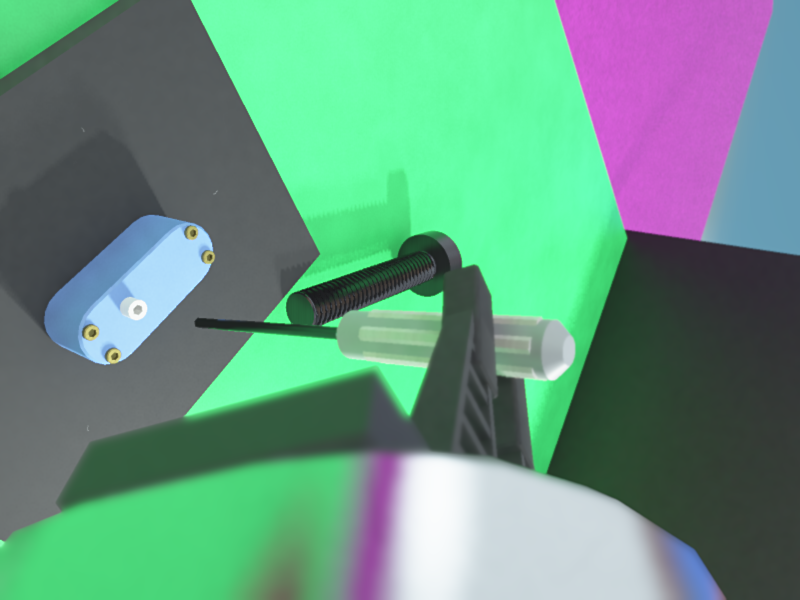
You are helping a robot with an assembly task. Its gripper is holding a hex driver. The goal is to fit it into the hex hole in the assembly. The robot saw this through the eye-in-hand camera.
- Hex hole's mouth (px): (137, 310)
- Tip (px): (198, 322)
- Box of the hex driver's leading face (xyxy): [193, 317, 202, 327]
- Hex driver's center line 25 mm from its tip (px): (253, 327)
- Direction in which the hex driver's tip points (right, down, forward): [-0.79, -0.02, 0.61]
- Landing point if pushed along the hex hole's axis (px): (139, 302)
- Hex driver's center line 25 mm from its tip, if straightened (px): (257, 343)
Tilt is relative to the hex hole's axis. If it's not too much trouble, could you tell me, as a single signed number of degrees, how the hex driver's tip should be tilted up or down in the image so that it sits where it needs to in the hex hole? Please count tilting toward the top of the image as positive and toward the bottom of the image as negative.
+9°
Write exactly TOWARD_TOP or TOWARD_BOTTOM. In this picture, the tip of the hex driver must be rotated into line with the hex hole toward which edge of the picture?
TOWARD_TOP
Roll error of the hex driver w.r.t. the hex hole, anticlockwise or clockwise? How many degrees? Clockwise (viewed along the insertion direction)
Hard to tell from this view: probably between 21° clockwise and 7° anticlockwise. A closer look or another angle would help.
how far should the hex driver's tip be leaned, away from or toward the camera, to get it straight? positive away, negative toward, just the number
-7°
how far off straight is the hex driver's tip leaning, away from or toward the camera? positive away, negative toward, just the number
+7°
